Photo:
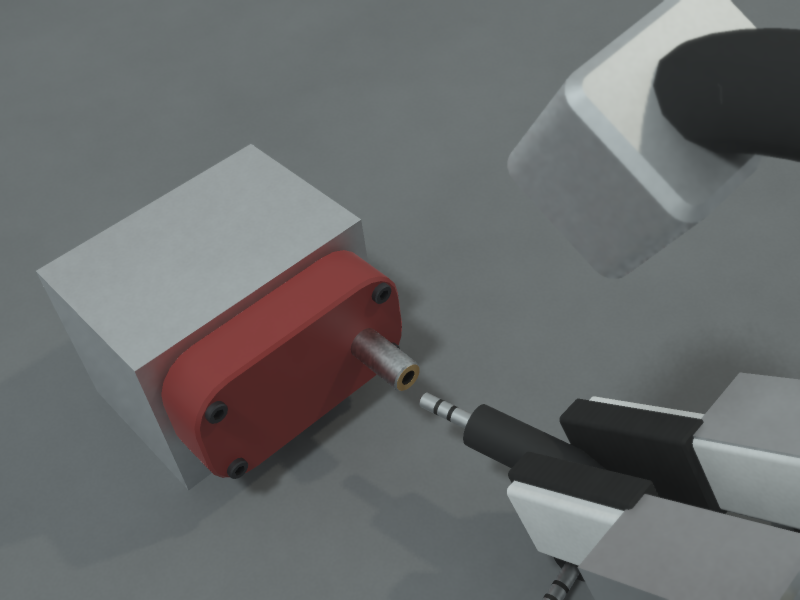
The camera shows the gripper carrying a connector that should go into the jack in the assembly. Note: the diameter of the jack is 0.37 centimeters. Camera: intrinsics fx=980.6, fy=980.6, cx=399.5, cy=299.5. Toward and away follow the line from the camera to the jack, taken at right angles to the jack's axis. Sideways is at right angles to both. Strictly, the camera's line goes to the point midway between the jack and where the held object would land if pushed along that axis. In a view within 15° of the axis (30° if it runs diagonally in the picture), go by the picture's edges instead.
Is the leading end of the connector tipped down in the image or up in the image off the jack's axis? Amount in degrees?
11° down
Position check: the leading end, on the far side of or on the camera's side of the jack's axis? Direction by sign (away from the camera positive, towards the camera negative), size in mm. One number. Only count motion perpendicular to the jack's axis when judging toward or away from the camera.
4
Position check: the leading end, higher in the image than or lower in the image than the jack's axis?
Lower
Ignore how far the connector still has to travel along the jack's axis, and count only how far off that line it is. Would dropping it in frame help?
No
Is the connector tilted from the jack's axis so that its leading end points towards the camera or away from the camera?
Towards
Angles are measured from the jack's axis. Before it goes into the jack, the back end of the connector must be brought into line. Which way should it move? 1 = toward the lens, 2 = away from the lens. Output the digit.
1
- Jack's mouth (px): [408, 377]
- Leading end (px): [422, 398]
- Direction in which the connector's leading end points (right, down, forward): [-0.80, -0.34, 0.49]
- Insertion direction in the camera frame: [-0.67, -0.49, 0.55]
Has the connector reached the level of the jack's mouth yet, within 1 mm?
No
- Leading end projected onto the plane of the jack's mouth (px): [409, 388]
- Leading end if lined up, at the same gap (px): [421, 387]
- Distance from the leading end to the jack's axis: 4 mm
